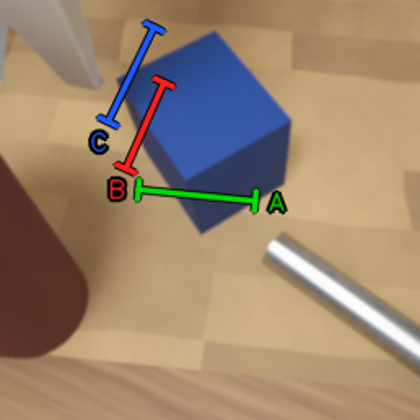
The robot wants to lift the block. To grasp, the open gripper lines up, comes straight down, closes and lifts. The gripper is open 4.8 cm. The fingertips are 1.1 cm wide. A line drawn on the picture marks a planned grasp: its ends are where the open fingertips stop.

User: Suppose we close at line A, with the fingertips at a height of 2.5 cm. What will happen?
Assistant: It slips out as the fingers close.
